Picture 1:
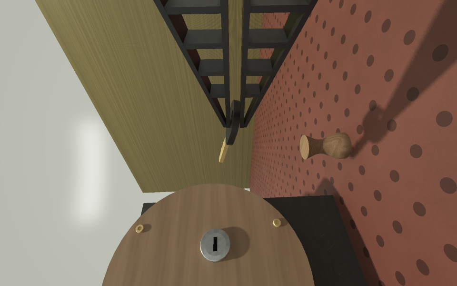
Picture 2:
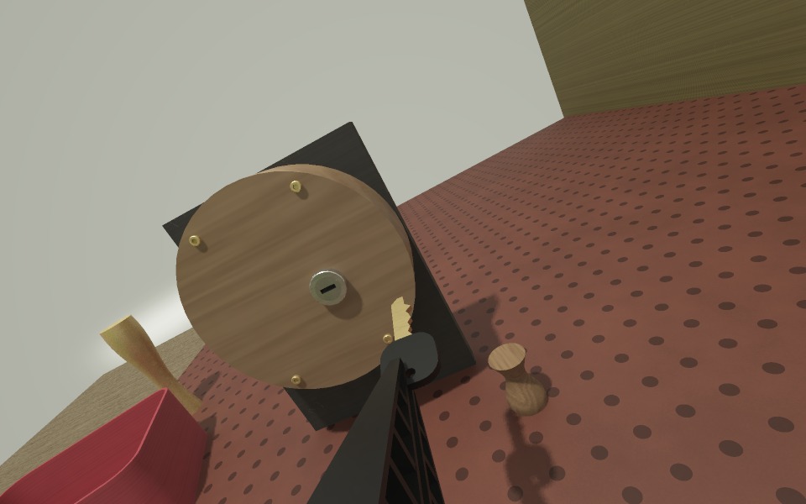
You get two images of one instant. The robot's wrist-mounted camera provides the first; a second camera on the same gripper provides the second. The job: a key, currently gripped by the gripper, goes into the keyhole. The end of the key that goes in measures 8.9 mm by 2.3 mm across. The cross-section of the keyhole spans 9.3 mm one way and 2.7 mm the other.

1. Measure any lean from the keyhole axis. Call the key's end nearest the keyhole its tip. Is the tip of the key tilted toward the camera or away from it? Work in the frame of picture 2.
toward
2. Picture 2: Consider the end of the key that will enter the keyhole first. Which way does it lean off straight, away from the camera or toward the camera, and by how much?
Toward the camera, 11°
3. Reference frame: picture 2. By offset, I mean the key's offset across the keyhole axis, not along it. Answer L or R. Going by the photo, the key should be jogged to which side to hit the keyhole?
L
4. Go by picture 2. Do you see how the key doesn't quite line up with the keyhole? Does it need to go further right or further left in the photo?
It needs to go further left.
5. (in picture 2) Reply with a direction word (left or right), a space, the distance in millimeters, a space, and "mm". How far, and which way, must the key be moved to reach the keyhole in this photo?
left 36 mm
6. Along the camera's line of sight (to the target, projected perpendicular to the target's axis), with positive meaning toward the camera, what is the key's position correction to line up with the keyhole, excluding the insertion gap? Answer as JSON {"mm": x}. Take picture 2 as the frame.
{"mm": -23}
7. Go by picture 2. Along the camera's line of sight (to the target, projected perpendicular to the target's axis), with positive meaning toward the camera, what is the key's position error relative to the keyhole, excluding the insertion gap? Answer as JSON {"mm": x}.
{"mm": 23}
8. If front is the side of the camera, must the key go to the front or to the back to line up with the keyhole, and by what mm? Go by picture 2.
To the back, 23 mm.
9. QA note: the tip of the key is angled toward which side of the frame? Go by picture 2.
Left
